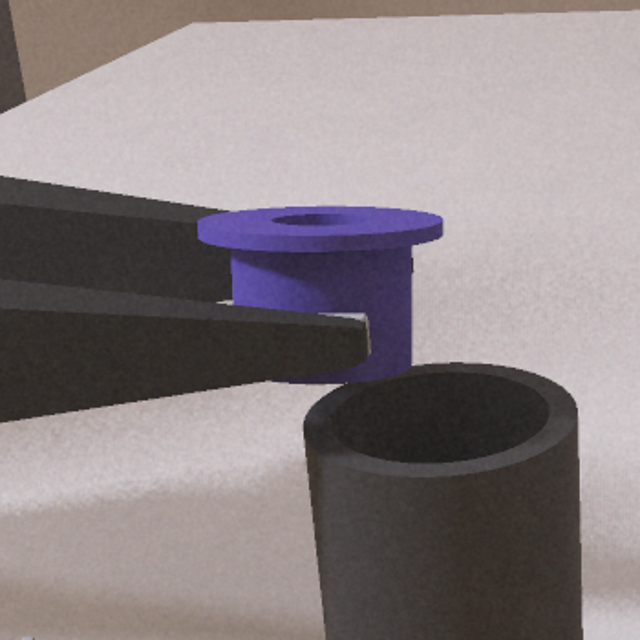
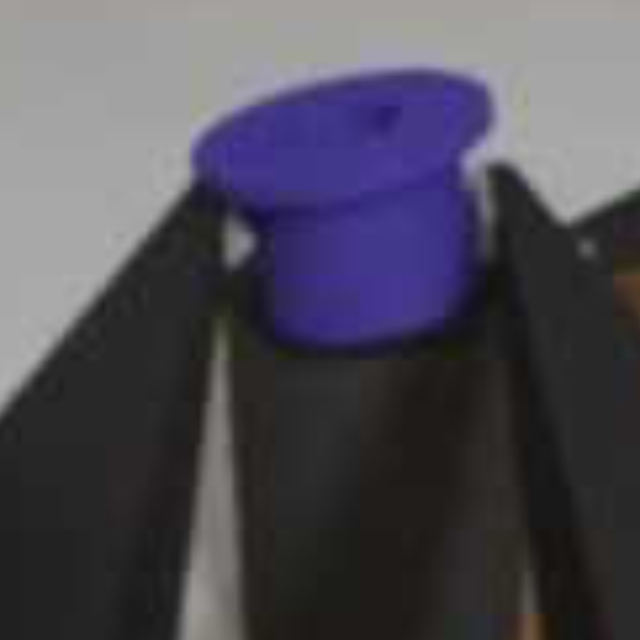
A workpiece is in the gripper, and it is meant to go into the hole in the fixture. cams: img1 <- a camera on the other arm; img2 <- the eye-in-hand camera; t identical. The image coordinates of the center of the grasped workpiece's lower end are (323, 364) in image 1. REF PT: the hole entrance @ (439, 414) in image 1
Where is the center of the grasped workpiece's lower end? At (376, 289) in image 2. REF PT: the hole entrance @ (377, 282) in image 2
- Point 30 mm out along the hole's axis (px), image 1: (425, 199)
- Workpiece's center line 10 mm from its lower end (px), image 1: (322, 291)
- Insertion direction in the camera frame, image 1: [0.07, 0.90, 0.42]
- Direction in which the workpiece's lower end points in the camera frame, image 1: [0.00, 0.96, 0.26]
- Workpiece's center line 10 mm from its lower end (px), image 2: (357, 206)
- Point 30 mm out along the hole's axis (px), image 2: (373, 44)
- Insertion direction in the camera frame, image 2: [0.02, 0.97, 0.26]
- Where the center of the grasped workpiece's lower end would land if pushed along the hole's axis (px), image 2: (376, 346)
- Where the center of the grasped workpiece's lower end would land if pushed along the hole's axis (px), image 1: (328, 412)

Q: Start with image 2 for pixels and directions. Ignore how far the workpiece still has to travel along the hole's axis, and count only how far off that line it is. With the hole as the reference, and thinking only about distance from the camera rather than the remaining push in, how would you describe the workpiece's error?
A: Closer to the camera than the target

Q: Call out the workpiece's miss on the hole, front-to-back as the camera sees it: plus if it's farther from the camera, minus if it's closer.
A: -16 mm

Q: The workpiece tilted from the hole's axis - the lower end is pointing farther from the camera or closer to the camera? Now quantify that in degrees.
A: 2 degrees closer

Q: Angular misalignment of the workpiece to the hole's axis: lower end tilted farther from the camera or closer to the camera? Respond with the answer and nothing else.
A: Closer

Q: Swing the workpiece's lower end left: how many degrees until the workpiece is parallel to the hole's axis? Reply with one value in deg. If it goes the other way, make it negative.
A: +10

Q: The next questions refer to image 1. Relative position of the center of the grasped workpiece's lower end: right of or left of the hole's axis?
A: Left

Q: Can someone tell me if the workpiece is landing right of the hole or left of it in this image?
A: It's landing left of it.
